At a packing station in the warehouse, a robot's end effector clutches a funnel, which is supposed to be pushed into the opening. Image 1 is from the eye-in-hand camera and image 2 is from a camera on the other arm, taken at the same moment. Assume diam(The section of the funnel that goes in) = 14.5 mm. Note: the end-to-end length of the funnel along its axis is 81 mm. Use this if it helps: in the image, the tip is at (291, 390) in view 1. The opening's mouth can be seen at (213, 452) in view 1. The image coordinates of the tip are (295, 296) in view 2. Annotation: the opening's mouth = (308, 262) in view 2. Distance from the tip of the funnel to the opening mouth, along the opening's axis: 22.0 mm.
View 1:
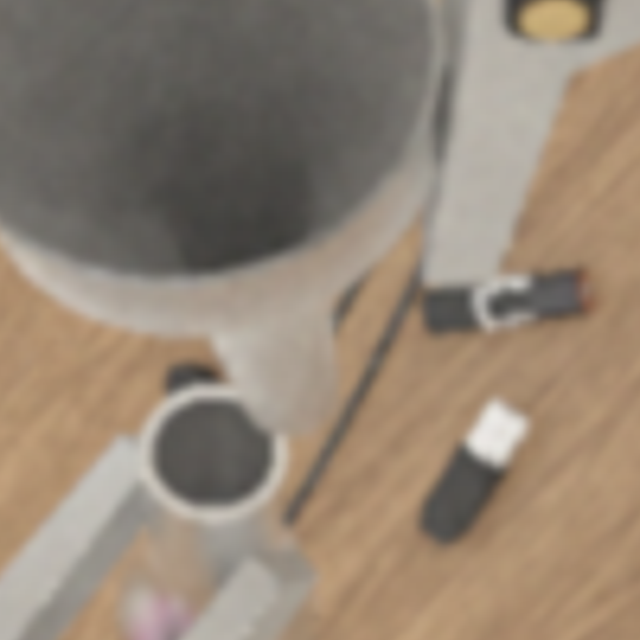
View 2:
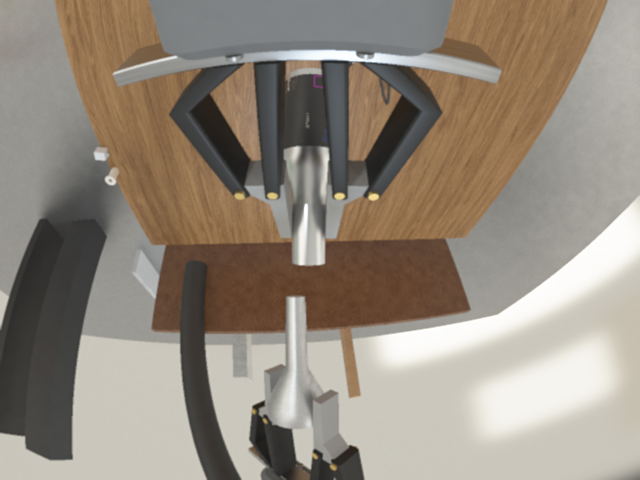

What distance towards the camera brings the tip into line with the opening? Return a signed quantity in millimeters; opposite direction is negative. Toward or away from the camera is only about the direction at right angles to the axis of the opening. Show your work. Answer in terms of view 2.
View 2: tip at (295, 296), opening at (308, 262)
View 1: tip at (291, 390), opening at (213, 452)
Let g be the gap along the axis, d the offset away from view 2's camera, and s the offset to the right in view 2
s ≈ -7.8 mm
In view 2 it looks 20.9 mm out along the axis: 0.99 g - 0.15 d = 20.9
In view 1 it looks 9.6 mm across the axis (right is positive): 0.76 d - 0.65 s = 9.6
Solving: g = 22.0 mm, d = 6.0 mm
=> 6.0
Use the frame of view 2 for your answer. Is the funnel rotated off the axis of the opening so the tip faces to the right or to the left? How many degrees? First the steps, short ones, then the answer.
Tip at (295, 296)
50 mm back along its center line: (297, 372)
If it were straight, that would be at (296, 367)
The difference has a component of 0.5 px to the right
At about 1.53 px/mm, that's 0.5 / 1.53 = 0.3 mm
Its back end leans asin(0.3 / 50) = 0° that way
=> 0°
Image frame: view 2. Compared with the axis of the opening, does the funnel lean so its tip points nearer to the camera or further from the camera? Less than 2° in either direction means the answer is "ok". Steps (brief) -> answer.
Tip at (295, 296)
50 mm back along its center line: (297, 372)
If it were straight, that would be at (296, 367)
The difference has a component of 6.4 px nearer to the camera
At about 0.75 px/mm, that's 6.4 / 0.75 = 8.5 mm
Its back end leans asin(8.5 / 50) = 10° that way, so its tip points further from the camera
=> Further
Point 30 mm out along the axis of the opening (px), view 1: (210, 347)
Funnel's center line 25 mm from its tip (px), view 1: (267, 313)
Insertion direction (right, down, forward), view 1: [-0.01, 0.47, 0.88]
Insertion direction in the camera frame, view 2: [0.01, -1.00, -0.07]
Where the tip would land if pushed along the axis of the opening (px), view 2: (295, 261)
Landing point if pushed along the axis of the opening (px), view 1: (287, 464)
